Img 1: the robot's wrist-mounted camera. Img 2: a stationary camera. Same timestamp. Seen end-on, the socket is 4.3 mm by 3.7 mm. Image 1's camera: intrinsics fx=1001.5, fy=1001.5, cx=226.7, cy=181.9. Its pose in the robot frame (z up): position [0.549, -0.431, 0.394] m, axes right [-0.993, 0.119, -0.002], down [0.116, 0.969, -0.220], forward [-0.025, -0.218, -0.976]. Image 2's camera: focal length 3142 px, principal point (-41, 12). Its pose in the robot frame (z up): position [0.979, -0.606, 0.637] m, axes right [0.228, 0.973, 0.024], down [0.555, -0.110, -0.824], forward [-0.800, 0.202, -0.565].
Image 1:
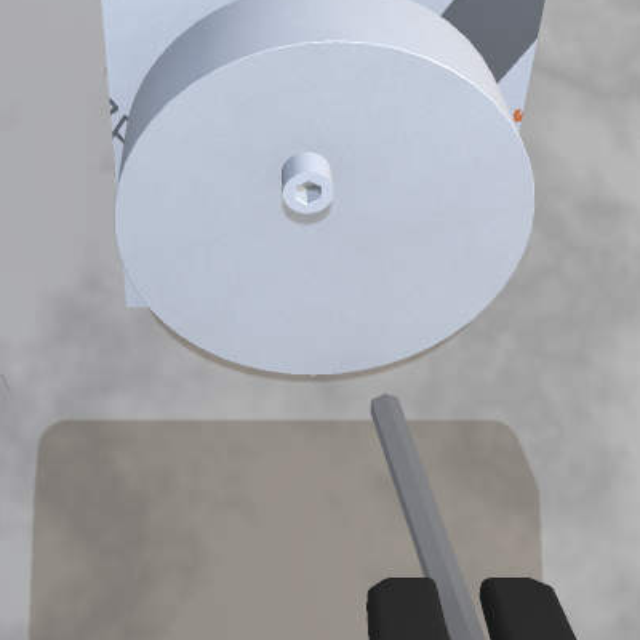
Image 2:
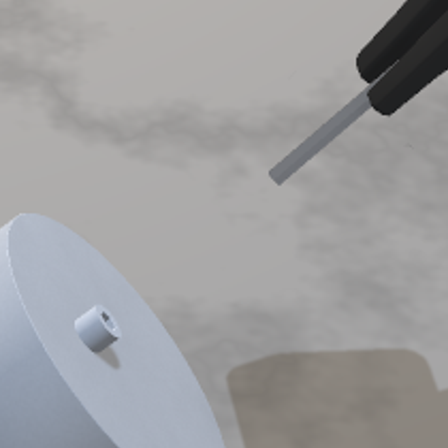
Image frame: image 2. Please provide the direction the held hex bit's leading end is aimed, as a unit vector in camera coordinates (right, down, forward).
[-0.73, 0.65, 0.19]

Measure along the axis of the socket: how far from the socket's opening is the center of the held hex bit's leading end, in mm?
42 mm

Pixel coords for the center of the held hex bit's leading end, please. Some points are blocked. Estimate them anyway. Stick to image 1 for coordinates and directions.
(383, 402)

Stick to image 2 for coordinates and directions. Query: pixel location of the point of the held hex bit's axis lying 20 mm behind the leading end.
(352, 110)

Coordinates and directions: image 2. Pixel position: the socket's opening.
(108, 321)

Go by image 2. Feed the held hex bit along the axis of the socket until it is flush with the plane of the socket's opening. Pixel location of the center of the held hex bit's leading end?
(104, 301)

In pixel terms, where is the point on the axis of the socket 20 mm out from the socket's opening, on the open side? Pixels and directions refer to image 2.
(189, 263)

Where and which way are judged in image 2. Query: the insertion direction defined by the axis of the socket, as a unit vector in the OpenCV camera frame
[-0.76, 0.58, 0.30]

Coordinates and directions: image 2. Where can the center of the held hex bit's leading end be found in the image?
(273, 178)

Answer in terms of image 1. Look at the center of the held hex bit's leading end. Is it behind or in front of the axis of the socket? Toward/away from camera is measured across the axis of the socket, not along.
behind

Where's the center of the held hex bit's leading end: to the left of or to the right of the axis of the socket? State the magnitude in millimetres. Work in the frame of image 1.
right, 6 mm

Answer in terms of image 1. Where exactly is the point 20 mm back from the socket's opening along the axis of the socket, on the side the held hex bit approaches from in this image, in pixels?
(318, 279)

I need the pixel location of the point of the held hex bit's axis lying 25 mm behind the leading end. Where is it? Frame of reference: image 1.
(449, 594)

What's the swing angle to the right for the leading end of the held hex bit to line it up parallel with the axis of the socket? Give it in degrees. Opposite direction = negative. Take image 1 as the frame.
+8

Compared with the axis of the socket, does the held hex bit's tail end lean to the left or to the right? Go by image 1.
right

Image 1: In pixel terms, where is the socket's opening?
(308, 193)

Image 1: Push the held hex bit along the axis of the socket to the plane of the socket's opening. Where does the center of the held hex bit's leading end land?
(348, 193)
